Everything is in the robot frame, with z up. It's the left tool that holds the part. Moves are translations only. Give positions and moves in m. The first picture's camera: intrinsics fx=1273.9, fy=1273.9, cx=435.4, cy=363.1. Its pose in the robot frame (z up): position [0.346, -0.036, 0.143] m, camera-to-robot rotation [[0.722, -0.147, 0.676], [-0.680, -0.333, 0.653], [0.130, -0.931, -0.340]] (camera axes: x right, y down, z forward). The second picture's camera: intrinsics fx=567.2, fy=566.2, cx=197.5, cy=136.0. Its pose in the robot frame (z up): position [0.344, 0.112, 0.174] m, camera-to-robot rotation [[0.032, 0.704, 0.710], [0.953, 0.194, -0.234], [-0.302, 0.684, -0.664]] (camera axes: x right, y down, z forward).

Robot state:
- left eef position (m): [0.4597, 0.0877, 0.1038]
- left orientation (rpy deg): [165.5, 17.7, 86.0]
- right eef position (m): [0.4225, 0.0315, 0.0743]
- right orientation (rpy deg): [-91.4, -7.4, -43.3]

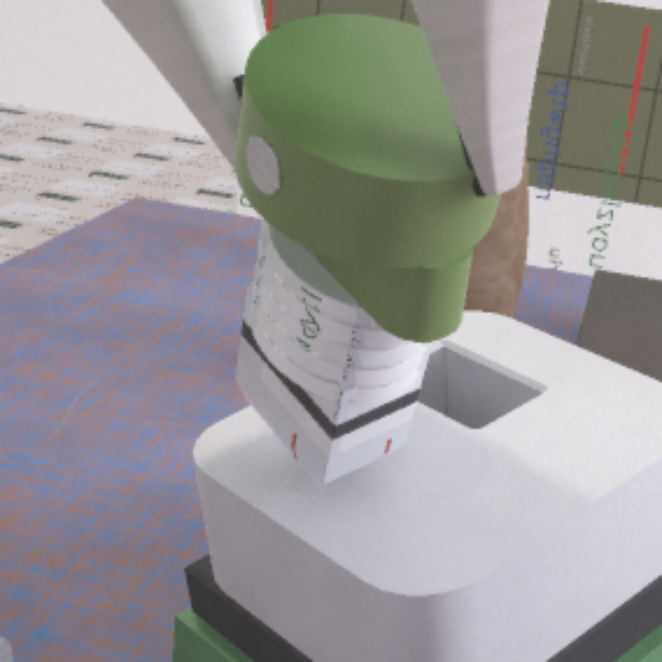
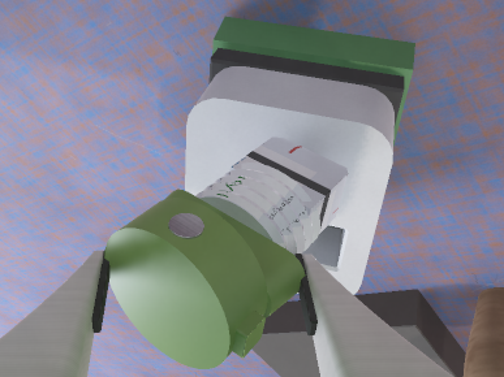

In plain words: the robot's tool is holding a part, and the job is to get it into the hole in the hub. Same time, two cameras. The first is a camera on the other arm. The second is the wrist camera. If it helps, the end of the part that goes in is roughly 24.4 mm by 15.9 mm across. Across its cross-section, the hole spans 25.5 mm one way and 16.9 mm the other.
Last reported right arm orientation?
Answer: [-91.4, -7.4, -43.3]

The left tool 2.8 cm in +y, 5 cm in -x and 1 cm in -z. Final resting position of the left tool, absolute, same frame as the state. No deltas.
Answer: [0.4097, 0.1157, 0.0938]
